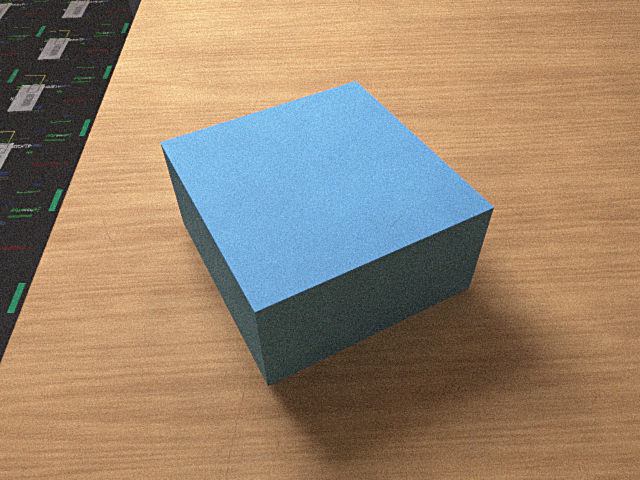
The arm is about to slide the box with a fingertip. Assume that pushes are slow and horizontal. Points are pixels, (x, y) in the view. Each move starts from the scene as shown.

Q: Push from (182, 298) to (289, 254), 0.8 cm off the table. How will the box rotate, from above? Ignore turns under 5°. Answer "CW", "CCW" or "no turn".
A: no turn

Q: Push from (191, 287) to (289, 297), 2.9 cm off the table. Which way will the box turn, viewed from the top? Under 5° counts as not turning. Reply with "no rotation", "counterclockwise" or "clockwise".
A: counterclockwise

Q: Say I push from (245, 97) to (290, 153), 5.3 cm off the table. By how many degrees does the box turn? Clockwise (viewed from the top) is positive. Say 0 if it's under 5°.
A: 0

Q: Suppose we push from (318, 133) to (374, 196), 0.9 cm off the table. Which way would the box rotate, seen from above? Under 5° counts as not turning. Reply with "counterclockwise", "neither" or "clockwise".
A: clockwise

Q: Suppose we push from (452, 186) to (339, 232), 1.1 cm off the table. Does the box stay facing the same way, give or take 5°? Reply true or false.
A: true

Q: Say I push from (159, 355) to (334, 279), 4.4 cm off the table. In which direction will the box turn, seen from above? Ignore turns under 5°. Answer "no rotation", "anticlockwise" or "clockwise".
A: anticlockwise

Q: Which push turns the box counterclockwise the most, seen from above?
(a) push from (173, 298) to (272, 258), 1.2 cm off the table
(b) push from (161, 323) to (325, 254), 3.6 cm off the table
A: (b)
